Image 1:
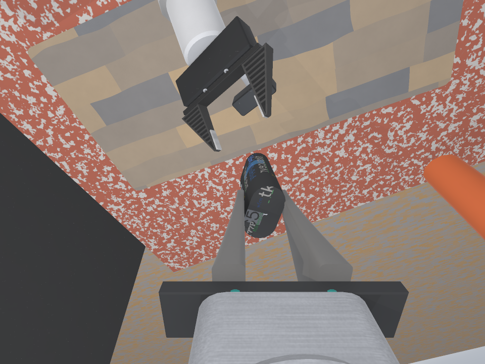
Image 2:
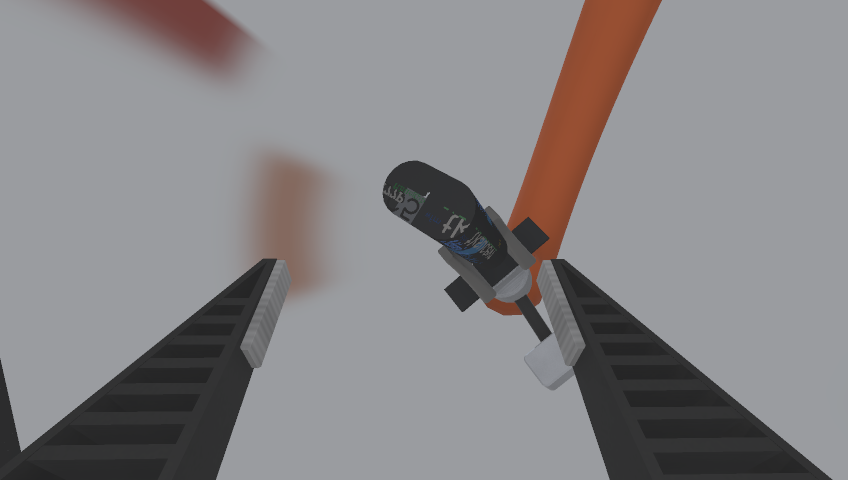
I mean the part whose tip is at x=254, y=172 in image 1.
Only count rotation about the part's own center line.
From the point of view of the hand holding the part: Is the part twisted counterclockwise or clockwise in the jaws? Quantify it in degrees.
17 deg clockwise

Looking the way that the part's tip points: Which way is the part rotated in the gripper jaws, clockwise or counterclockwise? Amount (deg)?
17 deg clockwise
